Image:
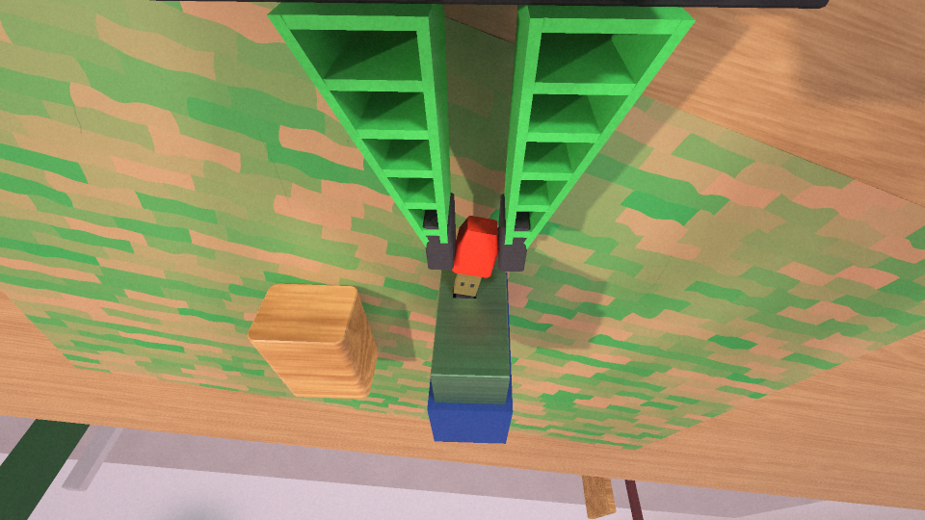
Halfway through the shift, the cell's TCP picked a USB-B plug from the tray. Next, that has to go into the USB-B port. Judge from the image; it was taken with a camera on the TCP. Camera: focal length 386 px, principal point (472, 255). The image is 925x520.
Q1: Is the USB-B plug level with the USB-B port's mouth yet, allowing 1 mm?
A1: yes
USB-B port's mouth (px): (465, 289)
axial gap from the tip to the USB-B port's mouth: 0.10 cm
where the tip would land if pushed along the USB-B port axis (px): (464, 289)

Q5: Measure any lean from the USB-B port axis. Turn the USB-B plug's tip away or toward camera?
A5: away

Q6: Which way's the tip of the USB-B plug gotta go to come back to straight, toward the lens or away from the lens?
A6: Away
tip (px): (464, 287)
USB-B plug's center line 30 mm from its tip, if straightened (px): (463, 229)

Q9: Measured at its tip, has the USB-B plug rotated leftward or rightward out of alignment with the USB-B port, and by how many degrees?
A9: Leftward, 12°

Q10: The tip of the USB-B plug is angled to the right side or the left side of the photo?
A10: It is angled to the left side.
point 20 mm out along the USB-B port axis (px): (464, 253)
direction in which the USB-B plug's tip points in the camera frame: [-0.20, 0.71, 0.68]
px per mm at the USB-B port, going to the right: 2.7
